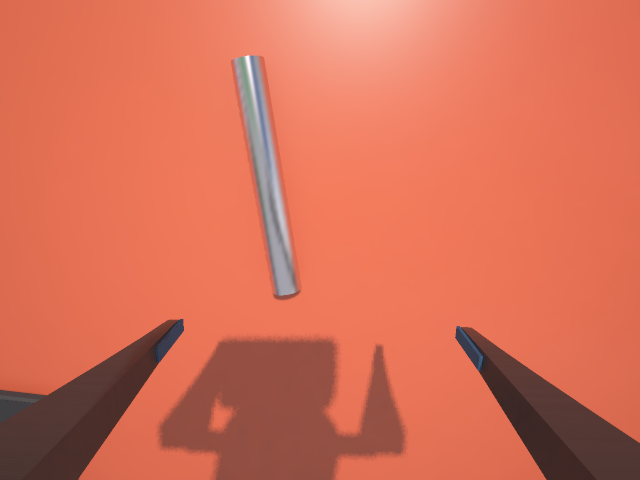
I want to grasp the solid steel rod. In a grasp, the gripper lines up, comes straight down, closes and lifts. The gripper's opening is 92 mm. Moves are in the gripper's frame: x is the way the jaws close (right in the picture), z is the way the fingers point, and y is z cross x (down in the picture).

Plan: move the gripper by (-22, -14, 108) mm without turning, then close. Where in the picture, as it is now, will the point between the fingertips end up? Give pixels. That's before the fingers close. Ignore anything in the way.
(284, 225)

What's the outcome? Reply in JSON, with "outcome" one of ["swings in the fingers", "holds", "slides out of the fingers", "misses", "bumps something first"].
{"outcome": "holds"}
